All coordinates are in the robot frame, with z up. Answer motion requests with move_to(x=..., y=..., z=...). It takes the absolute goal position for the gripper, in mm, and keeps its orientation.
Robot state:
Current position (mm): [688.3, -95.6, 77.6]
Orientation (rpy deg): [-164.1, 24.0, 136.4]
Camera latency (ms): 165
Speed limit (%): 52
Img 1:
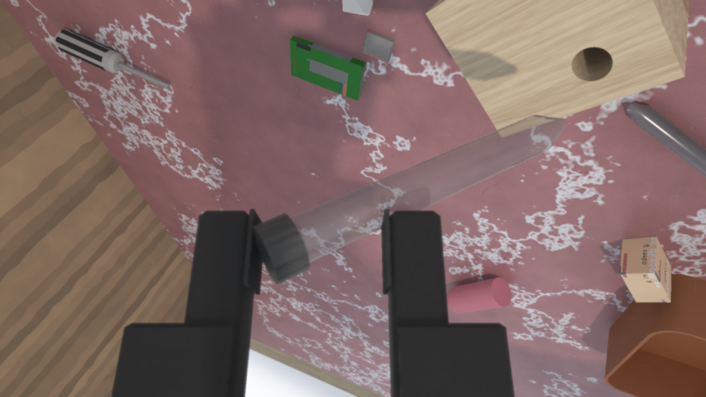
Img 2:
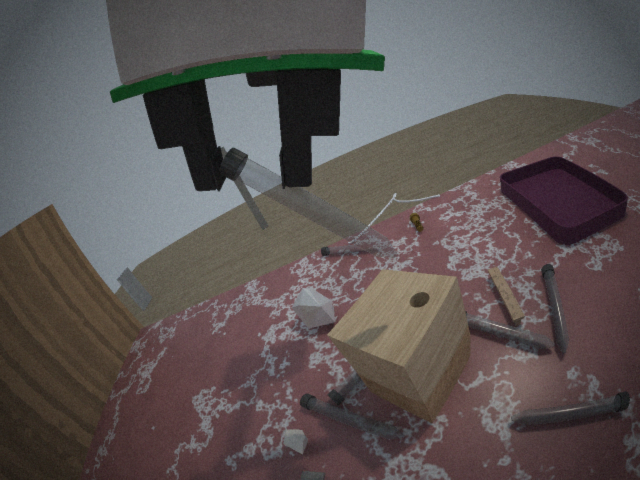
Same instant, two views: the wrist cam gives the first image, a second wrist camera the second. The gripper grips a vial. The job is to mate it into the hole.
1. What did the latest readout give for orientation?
[-164.1, 24.0, 136.4]
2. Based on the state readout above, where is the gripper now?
[688.3, -95.6, 77.6]
